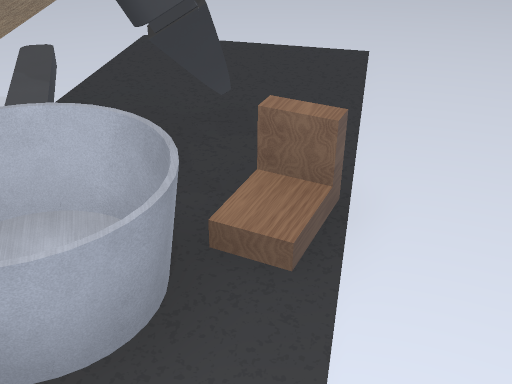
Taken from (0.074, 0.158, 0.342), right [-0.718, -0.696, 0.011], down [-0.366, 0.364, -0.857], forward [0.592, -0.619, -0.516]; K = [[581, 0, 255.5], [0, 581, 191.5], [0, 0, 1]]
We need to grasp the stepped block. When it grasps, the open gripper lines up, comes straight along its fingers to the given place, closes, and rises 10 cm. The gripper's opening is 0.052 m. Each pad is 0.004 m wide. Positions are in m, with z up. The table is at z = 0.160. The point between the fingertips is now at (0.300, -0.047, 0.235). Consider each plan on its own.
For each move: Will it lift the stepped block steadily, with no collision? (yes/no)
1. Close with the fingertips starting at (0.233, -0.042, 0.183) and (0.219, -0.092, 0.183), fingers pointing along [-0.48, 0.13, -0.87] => yes
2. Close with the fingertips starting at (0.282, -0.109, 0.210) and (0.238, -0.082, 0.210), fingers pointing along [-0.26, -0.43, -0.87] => no
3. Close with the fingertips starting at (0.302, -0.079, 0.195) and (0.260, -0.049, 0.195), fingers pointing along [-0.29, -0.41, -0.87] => no
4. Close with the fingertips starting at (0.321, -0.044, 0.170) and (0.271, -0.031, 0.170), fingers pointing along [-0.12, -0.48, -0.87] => no
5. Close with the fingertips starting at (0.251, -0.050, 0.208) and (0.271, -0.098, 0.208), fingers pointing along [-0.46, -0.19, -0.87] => yes
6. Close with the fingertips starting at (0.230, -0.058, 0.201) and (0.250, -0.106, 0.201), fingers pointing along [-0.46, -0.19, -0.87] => yes
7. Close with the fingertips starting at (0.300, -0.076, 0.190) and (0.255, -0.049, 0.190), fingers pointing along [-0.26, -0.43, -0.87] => no
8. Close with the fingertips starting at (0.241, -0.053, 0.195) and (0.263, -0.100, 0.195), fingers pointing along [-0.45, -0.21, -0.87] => yes
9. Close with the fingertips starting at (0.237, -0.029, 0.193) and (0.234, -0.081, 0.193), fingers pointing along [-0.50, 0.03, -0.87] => no
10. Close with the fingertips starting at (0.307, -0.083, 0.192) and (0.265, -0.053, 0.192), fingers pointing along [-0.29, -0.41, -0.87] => no
